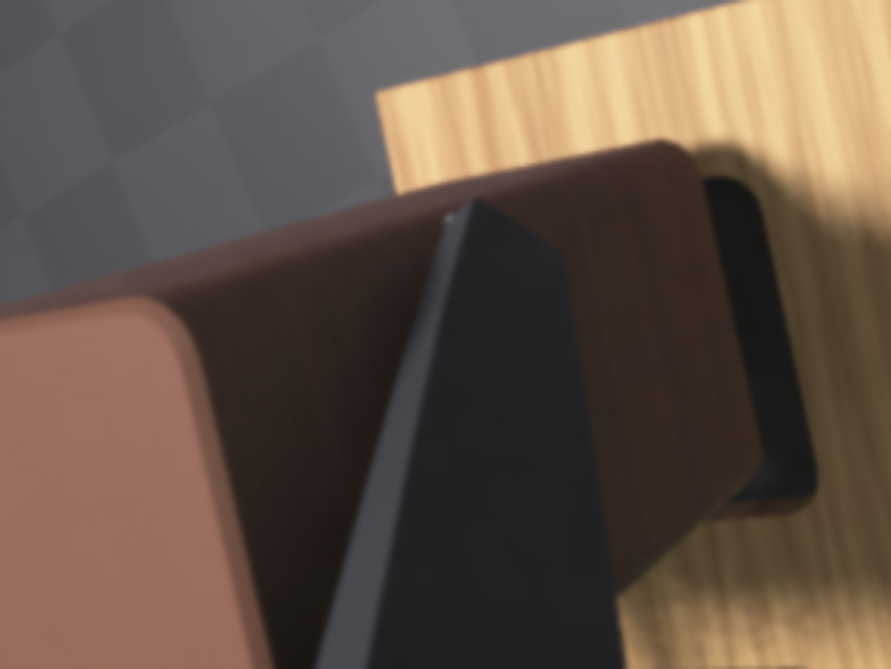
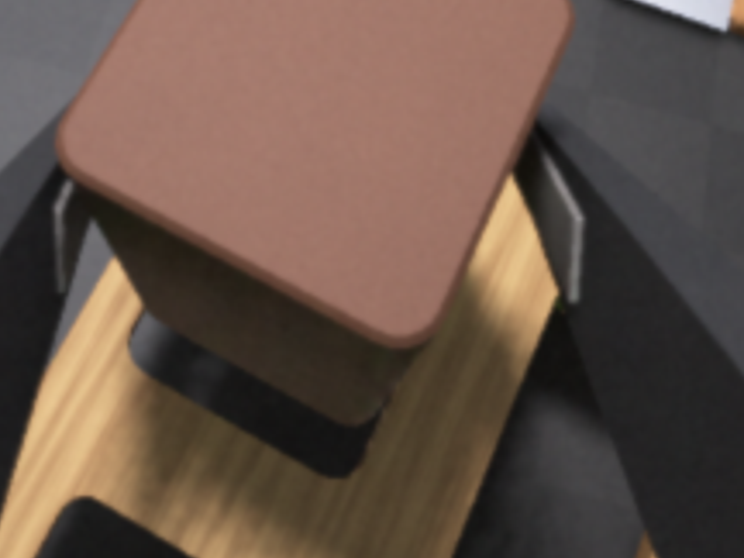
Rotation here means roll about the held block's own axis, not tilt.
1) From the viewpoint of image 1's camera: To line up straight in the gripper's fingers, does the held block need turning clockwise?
no
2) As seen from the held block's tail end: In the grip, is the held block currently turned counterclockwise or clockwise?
clockwise
